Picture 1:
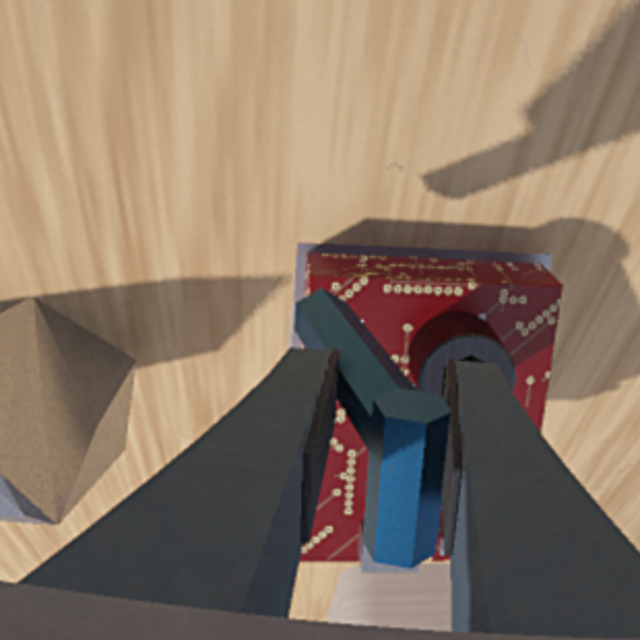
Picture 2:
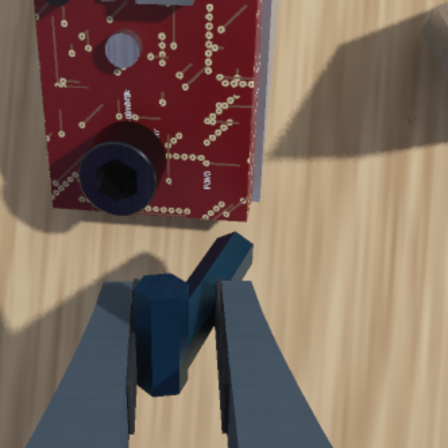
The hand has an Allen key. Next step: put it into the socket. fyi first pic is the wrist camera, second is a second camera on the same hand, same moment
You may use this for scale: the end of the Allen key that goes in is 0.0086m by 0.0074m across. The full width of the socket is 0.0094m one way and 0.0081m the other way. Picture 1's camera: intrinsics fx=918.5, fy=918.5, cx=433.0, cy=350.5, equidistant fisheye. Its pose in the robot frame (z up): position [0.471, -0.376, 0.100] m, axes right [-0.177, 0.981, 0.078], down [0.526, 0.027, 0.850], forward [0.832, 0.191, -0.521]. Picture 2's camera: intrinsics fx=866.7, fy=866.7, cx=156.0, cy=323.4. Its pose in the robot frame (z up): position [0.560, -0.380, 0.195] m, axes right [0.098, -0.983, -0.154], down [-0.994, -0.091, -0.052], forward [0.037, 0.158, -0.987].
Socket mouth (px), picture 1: [467, 381]
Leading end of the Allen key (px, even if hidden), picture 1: [319, 314]
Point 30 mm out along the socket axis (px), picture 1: [514, 473]
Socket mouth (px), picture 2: [116, 180]
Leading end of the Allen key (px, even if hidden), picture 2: [235, 249]
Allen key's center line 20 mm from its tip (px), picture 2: [202, 299]
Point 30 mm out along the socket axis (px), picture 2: [77, 255]
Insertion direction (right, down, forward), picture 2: [0.18, -0.55, 0.81]
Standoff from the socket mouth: 0.32 cm
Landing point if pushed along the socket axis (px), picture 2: [237, 241]
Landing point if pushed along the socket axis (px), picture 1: [317, 307]

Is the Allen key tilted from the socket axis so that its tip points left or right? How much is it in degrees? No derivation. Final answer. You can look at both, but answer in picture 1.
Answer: 10 deg left

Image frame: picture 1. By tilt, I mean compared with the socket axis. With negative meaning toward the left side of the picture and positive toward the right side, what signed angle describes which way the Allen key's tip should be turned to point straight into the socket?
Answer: +10°

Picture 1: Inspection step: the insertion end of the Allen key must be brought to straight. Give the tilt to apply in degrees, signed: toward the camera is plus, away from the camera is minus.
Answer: -5°

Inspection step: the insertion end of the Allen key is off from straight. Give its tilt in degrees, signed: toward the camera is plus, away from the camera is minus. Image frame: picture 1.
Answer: 5°

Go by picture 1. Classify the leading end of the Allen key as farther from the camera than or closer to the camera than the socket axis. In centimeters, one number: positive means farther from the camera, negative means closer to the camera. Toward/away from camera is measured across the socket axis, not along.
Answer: -2.01

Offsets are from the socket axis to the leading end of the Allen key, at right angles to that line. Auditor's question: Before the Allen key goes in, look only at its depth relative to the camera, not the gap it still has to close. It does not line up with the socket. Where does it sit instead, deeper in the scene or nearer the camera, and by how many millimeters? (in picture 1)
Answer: Nearer the camera, 20.1 mm

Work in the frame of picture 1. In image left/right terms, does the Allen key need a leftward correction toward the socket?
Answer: No

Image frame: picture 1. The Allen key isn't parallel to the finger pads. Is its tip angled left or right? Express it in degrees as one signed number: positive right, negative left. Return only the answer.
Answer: -20
